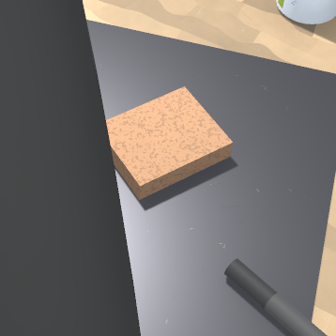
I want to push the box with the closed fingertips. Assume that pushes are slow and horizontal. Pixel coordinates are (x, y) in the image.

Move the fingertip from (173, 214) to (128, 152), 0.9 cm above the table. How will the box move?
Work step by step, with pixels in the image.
In the image, it goes mostly up.
The center of mass is at (162, 140).
The push's line passes left of the center of mass.
Pushing up, left of the center of mass, turns it clockwise.
Answer: It slides, and turns clockwise by about 30° (seen from above).
